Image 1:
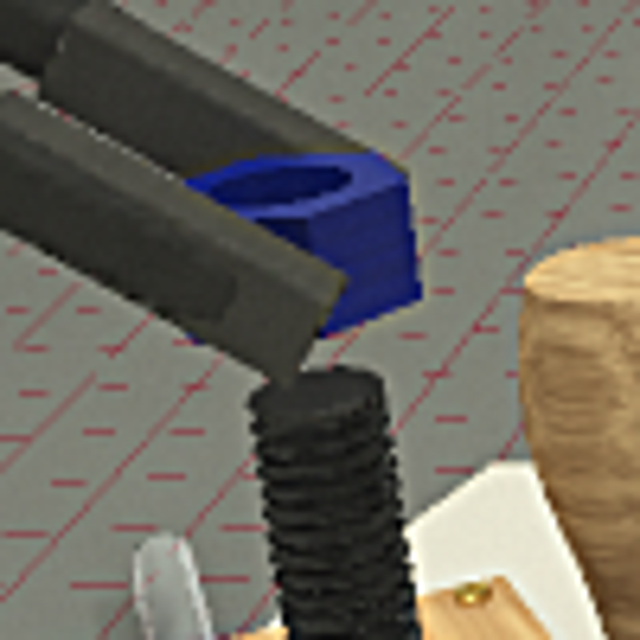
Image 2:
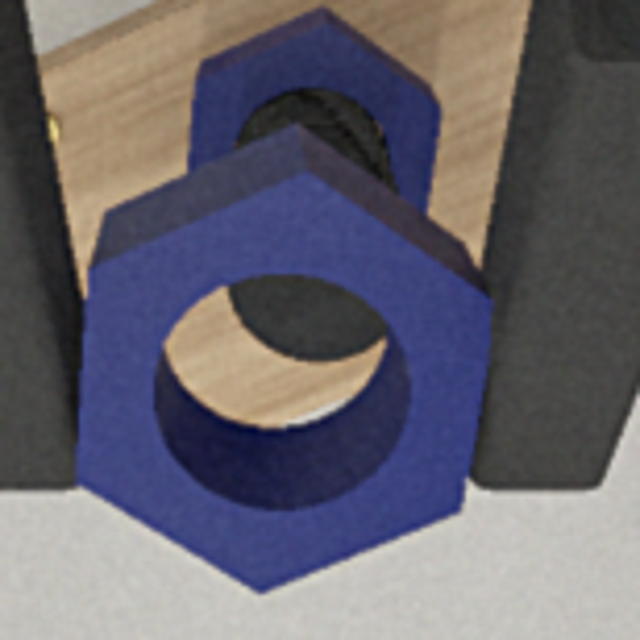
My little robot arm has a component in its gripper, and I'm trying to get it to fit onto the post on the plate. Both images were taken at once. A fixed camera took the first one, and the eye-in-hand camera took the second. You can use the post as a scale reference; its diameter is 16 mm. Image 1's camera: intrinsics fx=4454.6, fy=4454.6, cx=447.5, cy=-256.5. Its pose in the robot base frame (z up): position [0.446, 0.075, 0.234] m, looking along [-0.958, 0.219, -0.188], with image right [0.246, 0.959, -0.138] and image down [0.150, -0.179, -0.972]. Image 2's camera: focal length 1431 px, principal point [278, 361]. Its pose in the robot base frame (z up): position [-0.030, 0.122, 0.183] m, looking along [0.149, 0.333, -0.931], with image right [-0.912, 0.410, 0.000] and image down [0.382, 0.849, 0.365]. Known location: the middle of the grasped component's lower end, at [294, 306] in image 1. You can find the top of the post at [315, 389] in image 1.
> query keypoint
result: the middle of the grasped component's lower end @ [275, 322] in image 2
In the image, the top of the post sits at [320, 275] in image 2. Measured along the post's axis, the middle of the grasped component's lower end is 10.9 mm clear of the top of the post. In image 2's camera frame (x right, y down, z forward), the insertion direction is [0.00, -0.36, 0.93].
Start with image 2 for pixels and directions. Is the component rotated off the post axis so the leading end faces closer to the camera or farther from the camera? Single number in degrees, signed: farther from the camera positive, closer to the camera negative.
-1
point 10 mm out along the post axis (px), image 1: [302, 303]
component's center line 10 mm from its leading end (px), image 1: [282, 218]
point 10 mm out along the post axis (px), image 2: [324, 318]
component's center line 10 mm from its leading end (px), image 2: [280, 374]
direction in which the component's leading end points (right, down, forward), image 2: [-0.04, -0.37, 0.93]
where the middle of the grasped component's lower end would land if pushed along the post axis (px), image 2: [275, 276]
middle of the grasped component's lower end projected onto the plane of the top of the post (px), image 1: [308, 400]
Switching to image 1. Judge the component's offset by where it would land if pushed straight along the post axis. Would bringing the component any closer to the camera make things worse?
Yes
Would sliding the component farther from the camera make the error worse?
No
